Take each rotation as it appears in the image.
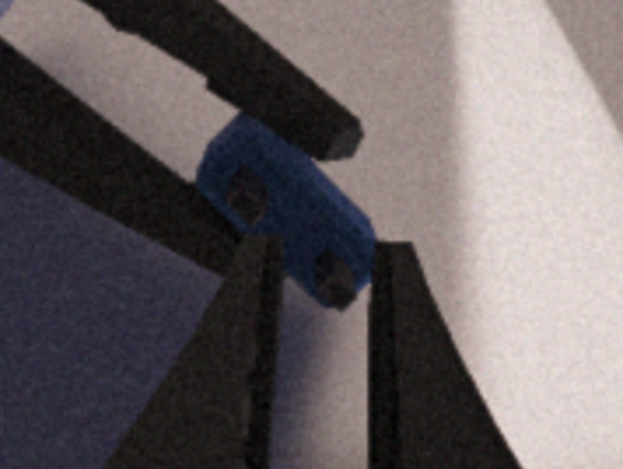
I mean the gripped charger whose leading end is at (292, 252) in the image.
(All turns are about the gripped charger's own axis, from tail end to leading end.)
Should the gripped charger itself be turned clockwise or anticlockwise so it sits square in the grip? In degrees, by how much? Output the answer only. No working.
anticlockwise, 21°
